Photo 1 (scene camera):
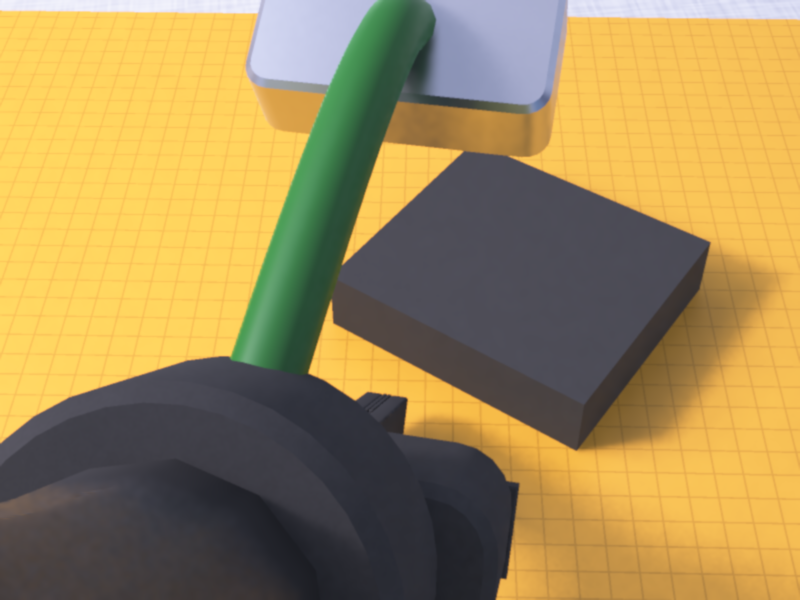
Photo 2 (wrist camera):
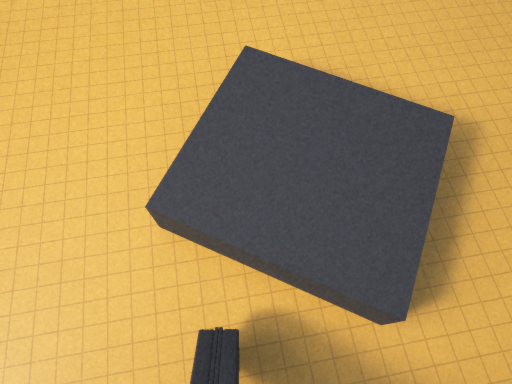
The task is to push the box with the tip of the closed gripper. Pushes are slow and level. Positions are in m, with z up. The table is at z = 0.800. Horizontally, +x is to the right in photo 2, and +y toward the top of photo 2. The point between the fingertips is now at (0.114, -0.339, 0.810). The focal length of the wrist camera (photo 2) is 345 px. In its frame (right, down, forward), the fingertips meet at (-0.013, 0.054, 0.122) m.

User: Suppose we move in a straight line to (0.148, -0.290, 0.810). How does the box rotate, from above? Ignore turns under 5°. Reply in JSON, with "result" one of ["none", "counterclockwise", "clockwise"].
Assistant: {"result": "counterclockwise"}

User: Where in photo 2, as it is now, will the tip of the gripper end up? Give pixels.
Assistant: (306, 213)

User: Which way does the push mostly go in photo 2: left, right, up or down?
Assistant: up

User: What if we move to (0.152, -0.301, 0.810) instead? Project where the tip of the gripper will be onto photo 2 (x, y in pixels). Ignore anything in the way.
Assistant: (317, 239)
